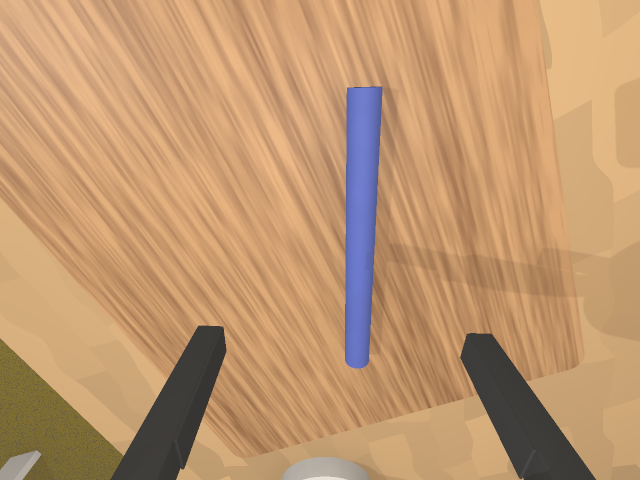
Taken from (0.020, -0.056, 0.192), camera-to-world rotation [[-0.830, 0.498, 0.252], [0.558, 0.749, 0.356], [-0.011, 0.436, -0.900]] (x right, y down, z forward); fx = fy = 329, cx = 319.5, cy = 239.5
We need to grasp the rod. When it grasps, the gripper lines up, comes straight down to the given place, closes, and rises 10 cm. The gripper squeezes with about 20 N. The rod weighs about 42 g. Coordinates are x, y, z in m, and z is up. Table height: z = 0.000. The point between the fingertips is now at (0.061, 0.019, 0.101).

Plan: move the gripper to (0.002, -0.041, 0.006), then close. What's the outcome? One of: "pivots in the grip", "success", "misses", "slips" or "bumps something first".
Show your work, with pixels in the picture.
Open fingertips: (285, 83) and (453, 88)
Their height above the table: 0.006 m
Way in: clear.
The fingers overlap it by 0.012 m from their tips.
Width at the pads: 0.017 m
Once gripped, the pads press on it head-on.
Weight: about 42 g
Center of mass: (359, 249), 0.091 m horizontally from the middle of where it's gripped
The pads can hold that.
Answer: success

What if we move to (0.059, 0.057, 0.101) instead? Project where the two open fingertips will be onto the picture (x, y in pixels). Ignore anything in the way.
(290, 397) and (505, 403)

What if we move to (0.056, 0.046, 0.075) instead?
(288, 331) and (474, 336)
